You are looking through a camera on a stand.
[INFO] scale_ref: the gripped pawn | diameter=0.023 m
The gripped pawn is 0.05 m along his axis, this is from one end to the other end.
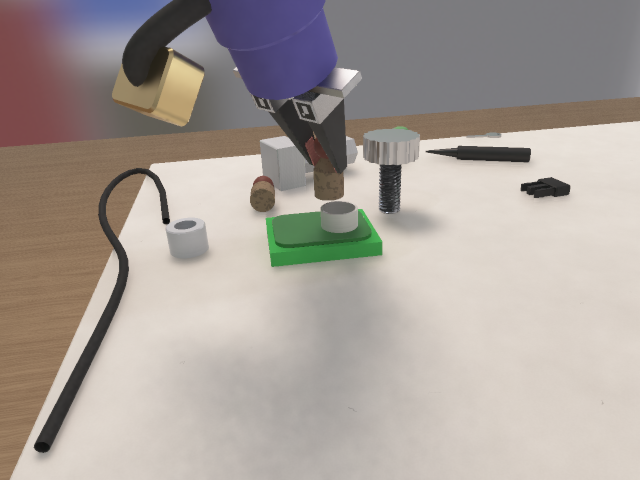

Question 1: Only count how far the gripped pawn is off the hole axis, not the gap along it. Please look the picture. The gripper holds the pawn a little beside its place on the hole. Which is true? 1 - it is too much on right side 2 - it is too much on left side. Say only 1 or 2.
2
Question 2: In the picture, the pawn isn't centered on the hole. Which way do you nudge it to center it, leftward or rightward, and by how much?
Rightward, 7 mm
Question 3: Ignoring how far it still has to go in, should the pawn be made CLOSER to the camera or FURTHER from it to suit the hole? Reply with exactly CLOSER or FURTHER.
CLOSER
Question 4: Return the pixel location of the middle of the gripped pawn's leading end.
(329, 195)
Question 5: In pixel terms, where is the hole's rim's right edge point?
(355, 207)
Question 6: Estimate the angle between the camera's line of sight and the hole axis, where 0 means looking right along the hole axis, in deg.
68
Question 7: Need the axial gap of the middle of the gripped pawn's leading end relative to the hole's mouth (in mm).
7
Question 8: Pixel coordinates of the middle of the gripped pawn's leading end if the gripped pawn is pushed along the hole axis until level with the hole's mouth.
(329, 204)
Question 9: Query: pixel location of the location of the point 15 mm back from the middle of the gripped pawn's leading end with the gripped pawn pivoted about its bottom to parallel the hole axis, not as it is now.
(328, 177)
